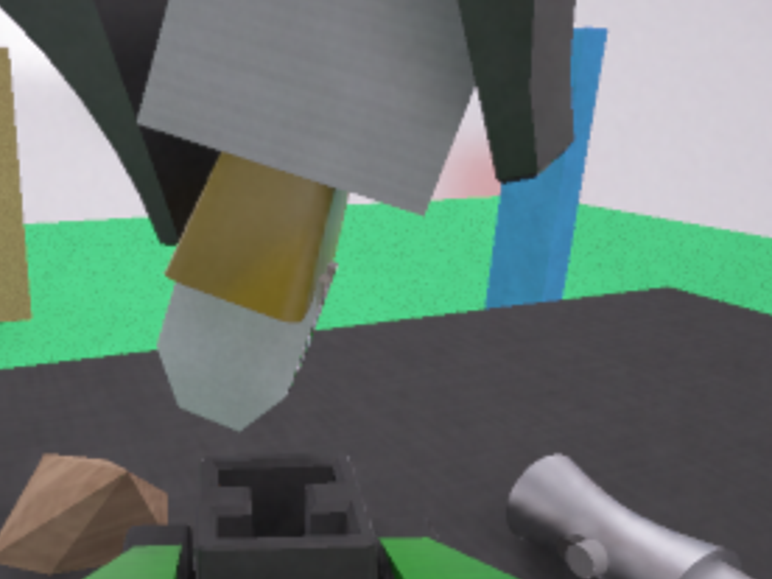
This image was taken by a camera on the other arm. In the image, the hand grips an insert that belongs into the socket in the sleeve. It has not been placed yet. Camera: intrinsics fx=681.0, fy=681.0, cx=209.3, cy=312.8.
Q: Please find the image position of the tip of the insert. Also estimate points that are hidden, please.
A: (217, 408)
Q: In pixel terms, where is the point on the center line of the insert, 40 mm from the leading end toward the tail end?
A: (317, 105)
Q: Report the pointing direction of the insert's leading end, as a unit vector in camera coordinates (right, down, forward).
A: [-0.29, 0.92, 0.27]
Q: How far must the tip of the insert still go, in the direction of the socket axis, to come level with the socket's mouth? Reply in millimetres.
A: 13.3 mm
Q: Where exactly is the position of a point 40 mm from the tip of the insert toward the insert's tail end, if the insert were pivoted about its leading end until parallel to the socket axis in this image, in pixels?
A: (199, 90)
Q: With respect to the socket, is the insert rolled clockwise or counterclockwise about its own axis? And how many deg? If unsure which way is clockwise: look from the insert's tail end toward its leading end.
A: Clockwise, 14°
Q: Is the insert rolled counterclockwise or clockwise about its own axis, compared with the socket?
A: Clockwise
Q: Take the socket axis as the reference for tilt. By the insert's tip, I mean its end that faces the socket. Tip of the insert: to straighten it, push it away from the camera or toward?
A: Away
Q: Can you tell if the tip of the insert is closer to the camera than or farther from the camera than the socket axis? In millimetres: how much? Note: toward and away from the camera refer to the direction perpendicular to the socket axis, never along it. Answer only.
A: 0.0 mm
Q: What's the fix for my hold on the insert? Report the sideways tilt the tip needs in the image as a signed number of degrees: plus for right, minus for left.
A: 20°
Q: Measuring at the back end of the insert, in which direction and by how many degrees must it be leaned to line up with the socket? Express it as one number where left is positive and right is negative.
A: +20°
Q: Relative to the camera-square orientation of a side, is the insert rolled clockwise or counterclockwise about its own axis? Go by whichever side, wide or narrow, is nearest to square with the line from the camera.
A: Clockwise
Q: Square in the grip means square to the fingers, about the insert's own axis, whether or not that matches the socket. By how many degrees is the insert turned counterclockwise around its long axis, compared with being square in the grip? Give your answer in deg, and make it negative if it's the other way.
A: 28
